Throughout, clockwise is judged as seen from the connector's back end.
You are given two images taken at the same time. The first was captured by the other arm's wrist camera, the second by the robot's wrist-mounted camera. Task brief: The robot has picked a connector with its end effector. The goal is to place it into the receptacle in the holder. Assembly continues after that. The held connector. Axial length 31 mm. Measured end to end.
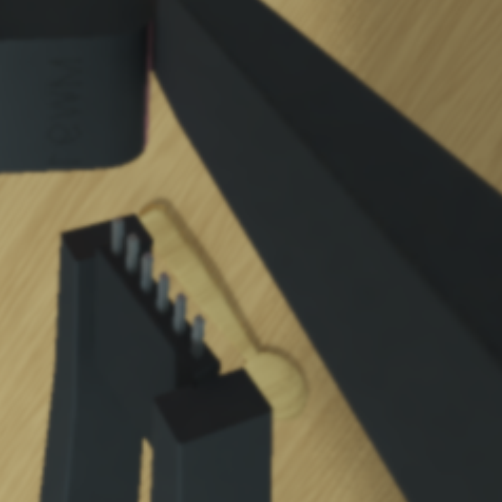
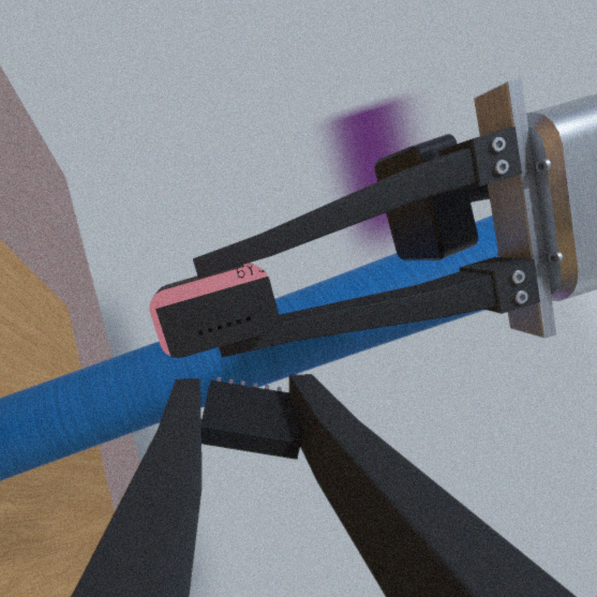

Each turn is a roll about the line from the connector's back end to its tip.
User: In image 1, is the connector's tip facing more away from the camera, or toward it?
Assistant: Toward
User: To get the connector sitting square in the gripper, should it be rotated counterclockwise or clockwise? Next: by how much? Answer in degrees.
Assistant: Counterclockwise, 9°
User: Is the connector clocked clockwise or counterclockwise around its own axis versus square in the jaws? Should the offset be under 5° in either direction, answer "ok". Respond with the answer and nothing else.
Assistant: Clockwise
